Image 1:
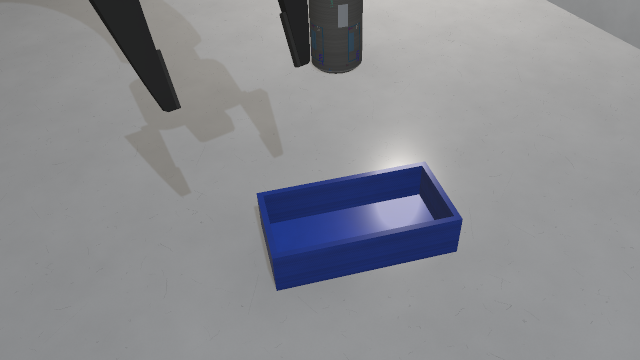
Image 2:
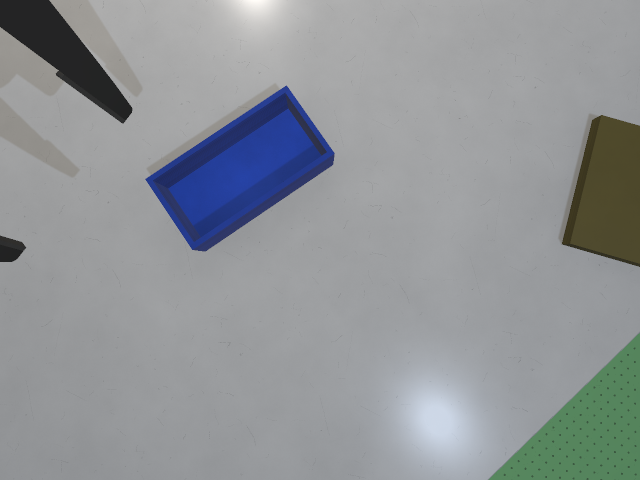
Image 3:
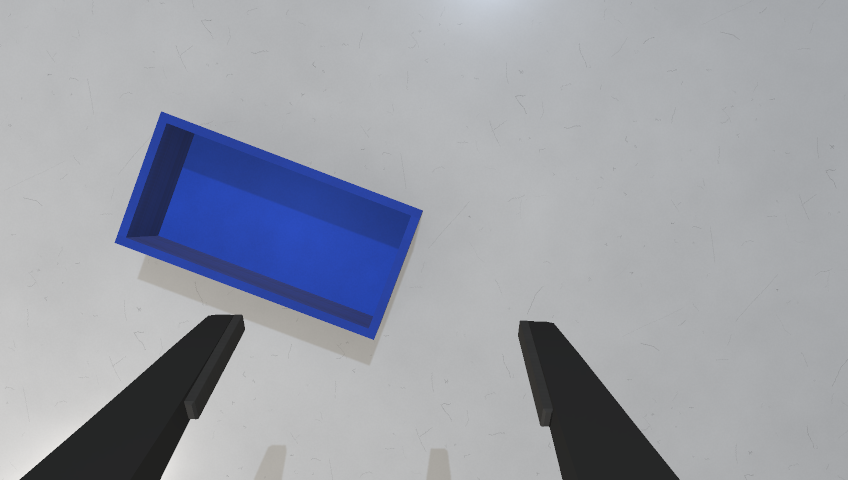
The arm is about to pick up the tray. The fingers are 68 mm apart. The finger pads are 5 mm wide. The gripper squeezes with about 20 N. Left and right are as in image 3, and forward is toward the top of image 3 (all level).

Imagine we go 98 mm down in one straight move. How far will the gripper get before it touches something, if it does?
All the way
